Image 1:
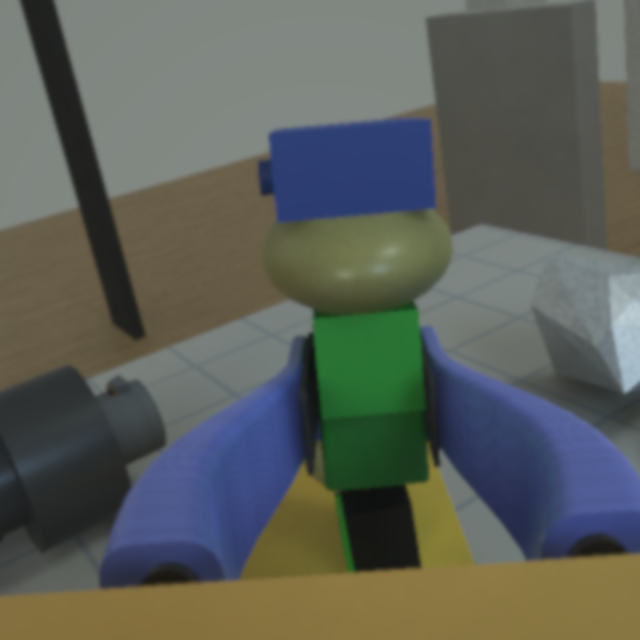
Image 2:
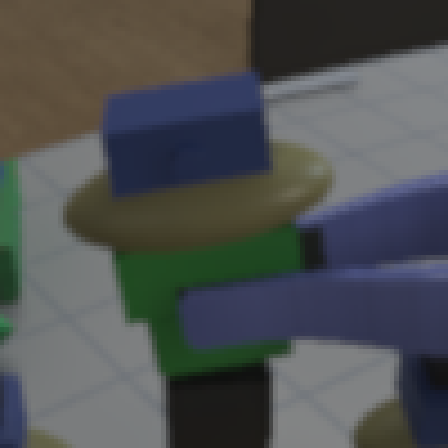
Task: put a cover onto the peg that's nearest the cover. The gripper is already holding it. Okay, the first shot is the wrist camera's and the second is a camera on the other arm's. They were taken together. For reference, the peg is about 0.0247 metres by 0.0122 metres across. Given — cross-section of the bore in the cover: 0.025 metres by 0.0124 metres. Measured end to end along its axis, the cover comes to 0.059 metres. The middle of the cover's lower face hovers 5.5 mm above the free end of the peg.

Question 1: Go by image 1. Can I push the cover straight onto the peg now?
Not yet. Swing the cover's back end 5° to the left and 8° toward the viewer, pivoting on its bottom. Roll it 2° anticlockwise, as seen from its back end. Move the cover 1 mm to the left and 2 mm away from the viewer. Then guide it straight on.
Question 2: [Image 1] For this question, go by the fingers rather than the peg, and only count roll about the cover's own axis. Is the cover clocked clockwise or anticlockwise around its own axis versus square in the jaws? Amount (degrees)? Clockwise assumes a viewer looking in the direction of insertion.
2° anticlockwise
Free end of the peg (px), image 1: (368, 471)
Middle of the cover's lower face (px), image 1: (371, 450)
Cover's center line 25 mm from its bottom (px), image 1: (360, 320)
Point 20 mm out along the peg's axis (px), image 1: (352, 378)
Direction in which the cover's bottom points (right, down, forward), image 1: [0.09, 0.97, 0.22]
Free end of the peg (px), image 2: (216, 368)
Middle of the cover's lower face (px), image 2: (224, 346)
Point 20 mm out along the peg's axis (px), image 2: (216, 296)
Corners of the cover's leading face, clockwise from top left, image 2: (158, 336), (286, 315), (294, 356), (158, 378)
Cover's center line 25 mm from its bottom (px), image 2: (206, 249)
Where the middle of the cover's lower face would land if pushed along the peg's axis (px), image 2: (224, 365)
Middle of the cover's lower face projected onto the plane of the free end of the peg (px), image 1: (375, 475)
